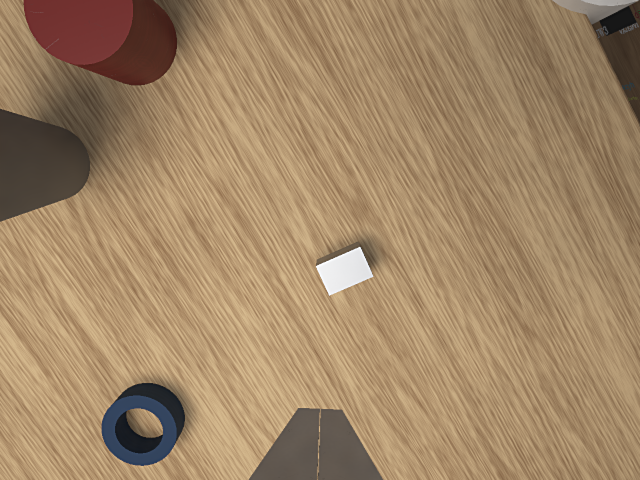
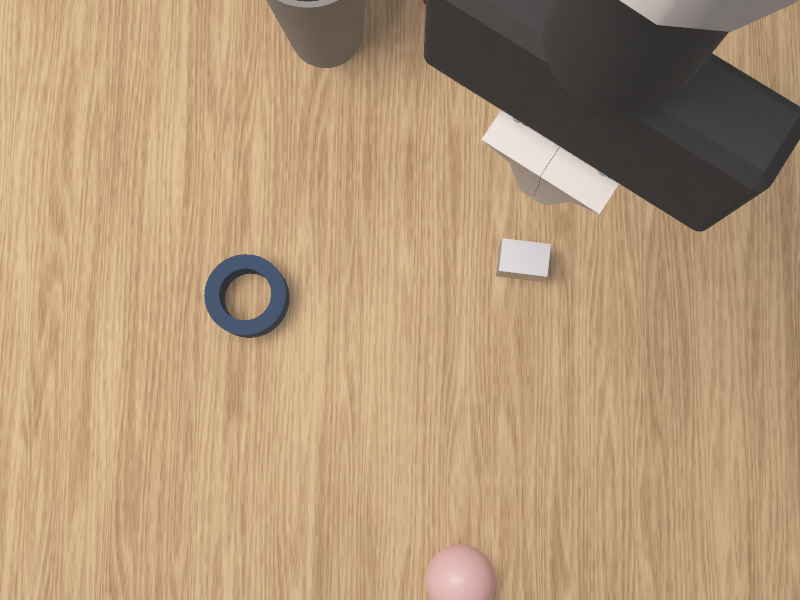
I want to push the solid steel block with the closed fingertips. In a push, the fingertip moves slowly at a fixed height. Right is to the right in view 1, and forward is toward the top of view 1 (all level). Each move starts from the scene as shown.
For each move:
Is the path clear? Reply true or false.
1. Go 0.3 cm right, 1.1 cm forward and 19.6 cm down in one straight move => false
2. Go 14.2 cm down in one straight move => true
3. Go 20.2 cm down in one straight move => false
